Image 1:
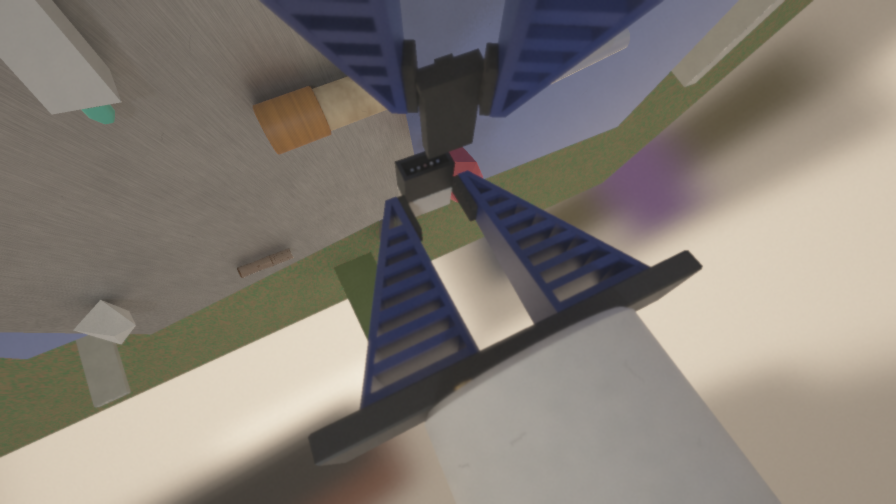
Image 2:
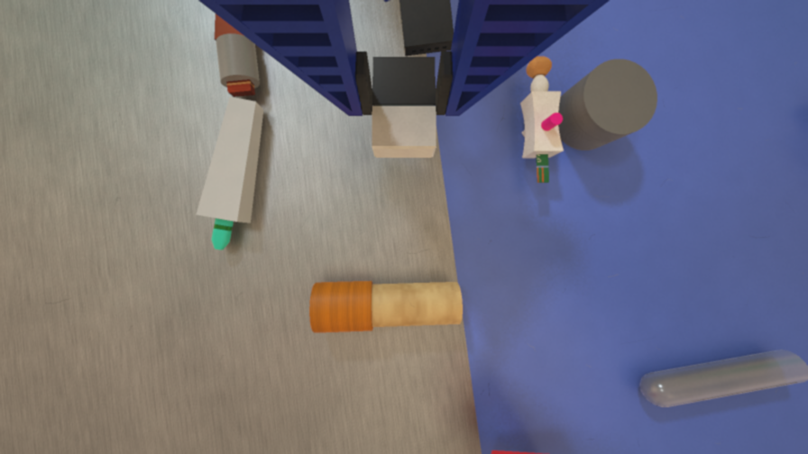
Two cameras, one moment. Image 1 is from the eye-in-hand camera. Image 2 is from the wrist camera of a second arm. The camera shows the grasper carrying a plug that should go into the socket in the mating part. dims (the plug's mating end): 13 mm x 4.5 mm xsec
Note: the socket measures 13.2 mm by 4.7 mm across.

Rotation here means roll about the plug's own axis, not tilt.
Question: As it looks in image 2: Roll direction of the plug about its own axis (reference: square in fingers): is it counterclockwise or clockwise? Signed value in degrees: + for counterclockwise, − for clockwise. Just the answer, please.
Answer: -24.0

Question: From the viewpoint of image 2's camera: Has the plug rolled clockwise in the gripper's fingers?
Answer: yes
